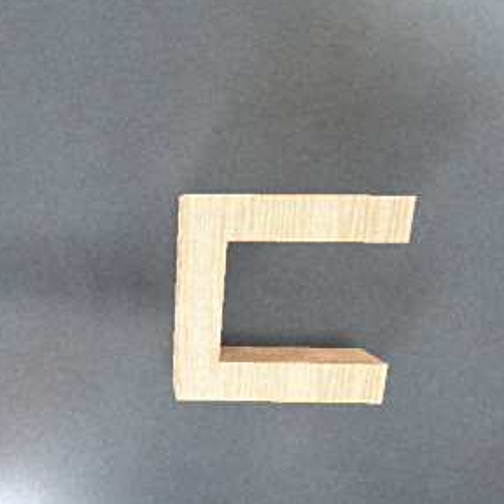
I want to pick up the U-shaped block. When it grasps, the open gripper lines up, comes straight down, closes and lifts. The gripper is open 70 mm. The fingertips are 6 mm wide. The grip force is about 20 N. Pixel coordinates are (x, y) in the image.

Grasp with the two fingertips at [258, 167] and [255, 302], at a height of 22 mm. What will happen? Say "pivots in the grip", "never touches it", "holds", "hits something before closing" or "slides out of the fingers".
holds
